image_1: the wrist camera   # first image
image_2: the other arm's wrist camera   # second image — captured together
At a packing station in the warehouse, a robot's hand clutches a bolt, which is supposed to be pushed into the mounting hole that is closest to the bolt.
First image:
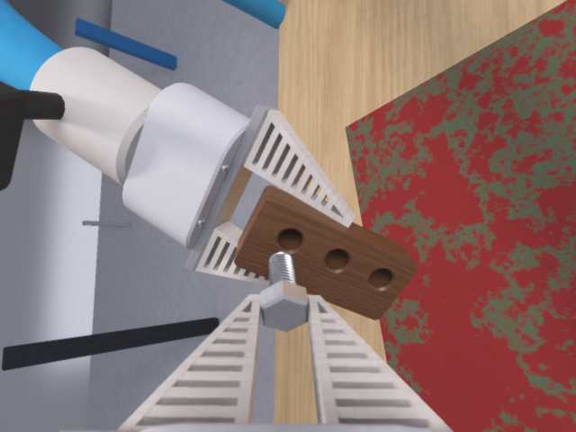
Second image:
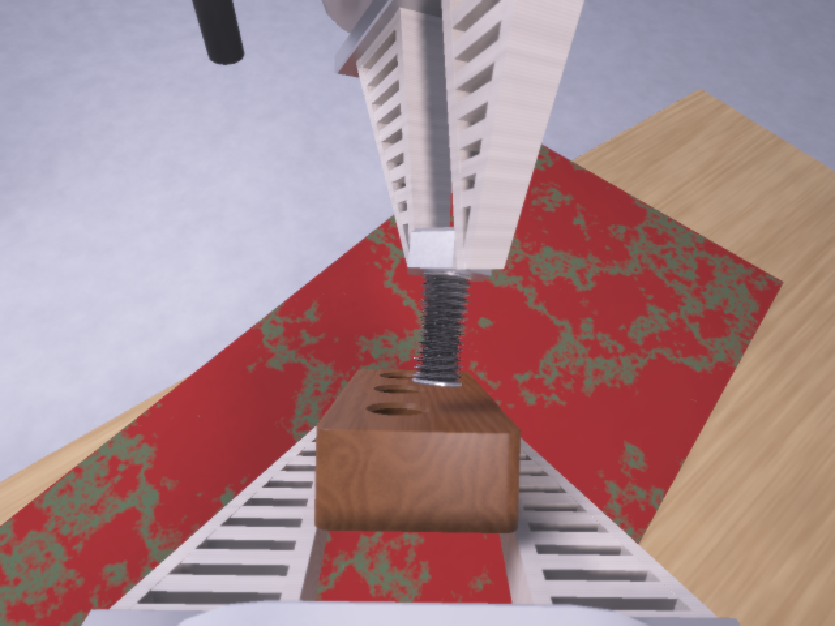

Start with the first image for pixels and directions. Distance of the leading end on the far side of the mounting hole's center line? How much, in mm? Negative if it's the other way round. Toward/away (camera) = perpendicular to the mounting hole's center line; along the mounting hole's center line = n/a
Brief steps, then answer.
The first image: leading end at x=280, y=261, mounting hole at x=290, y=241
The second image: leading end at x=437, y=384, mounting hole at x=397, y=408
Let g be the gap along the axis, d the offset away from the first image's camera, and s the offset to the right in the first image
s ≈ -5.1 mm
In the first image it looks 9.3 mm out along the axis: 0.49 g + 0.87 d + 0.03 s = 9.3
In the second image it looks 5.7 mm out along the axis: 0.98 g + 0.1 d + 0.18 s = 5.7
Solving: g = 6.0 mm, d = 7.5 mm
Final answer: 7.5
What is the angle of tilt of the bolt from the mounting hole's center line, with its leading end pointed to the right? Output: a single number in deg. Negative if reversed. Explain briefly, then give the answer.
Leading end at x=280, y=261
30 mm back along its center line: x=284, y=307
If it were straight, that would be at x=282, y=301
The difference has a component of 2.1 px to the right
At about 2.47 px/mm, that's 2.1 / 2.47 = 0.9 mm
Its tail end leans asin(0.9 / 30) = 2° that way, so its leading end points to the left
Final answer: -2
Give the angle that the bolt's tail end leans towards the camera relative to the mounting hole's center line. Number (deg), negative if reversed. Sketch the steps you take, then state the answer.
If it were straight, the bolt would be seen about 33° from end-on
It's seen about 38° from end-on
Its tail end leans 38 - 33 = 5° further from the camera, so its leading end points nearer to the camera
Final answer: -5
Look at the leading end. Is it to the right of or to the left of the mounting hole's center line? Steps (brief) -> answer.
Leading end at x=280, y=261, mounting hole at x=290, y=241
Gap along the axis ≈ 6.0 mm
Pushed straight in, it lands at x=280, y=254
Its miss has a component of 10.3 px to the left
Scale that way ≈ 2.02 px/mm
Offset = 10.3 / 2.02 = 5.1 mm
Final answer: left
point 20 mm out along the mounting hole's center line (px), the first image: x=292, y=263
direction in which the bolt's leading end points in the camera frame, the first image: [-0.06, -0.51, 0.86]
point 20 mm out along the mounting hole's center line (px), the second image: x=399, y=322
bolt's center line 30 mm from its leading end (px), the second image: x=449, y=256
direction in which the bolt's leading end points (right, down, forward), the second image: [-0.10, 0.99, -0.06]
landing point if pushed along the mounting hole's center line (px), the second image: x=436, y=410
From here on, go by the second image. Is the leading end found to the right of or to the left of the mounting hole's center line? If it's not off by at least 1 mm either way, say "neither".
right
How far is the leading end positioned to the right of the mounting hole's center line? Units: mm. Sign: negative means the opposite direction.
9.0
